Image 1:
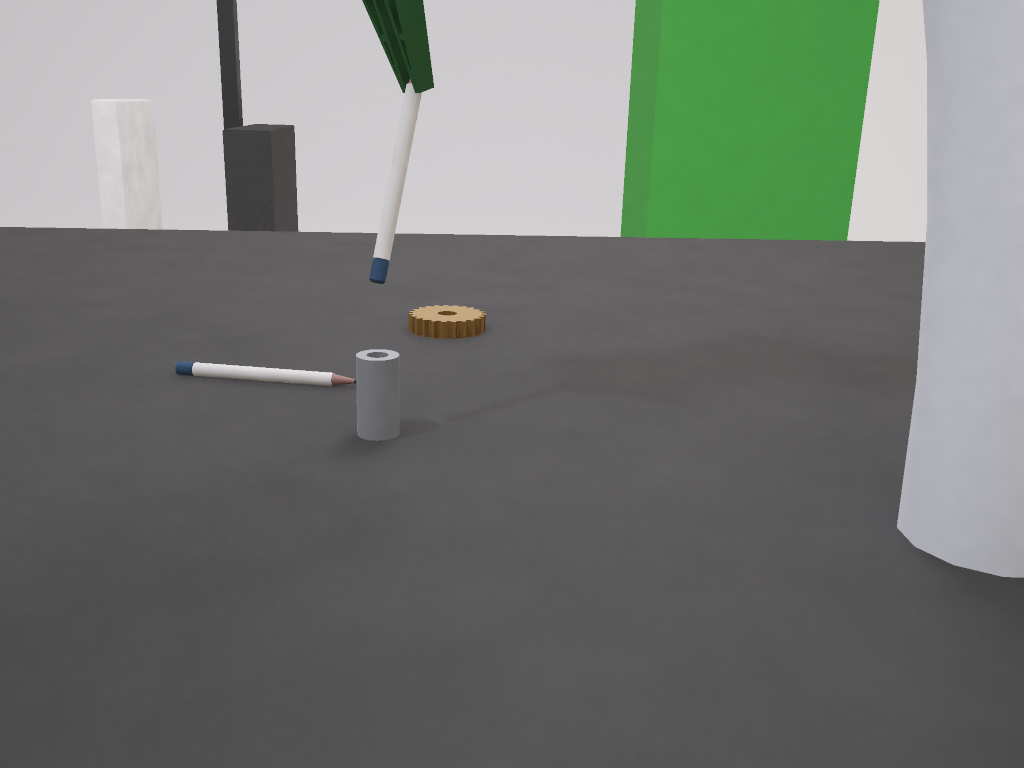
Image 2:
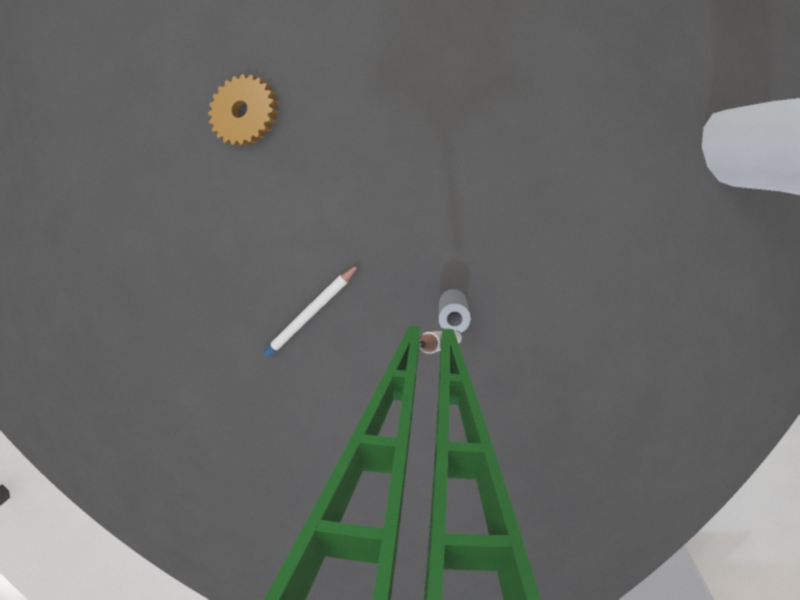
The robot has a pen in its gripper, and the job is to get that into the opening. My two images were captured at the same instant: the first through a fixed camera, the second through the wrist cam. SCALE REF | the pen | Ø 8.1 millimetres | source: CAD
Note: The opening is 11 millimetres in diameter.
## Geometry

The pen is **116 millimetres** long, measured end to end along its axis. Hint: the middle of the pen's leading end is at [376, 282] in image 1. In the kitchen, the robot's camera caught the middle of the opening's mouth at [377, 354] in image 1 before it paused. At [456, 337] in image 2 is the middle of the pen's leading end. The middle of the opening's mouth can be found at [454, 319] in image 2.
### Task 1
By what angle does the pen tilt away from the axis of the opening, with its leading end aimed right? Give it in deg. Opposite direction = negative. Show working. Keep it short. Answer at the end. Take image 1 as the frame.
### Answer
Leading end at [376, 282]
50 mm back along its center line: [396, 182]
If it were straight, that would be at [375, 178]
The difference has a component of 20.9 px right
At about 2.1 px/mm, that's 20.9 / 2.1 = 10.0 mm
Its back end leans asin(10.0 / 50) = 12° that way, so its leading end points left
Answer: -12
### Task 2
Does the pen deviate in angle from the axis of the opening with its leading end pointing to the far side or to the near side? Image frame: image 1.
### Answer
near side
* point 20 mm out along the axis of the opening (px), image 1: [377, 315]
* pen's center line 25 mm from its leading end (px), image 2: [451, 338]
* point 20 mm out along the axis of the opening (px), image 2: [455, 328]
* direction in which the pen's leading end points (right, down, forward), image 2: [0.23, 0.07, 0.97]
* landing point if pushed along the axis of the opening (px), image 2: [454, 318]
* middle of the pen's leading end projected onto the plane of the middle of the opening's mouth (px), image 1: [377, 354]
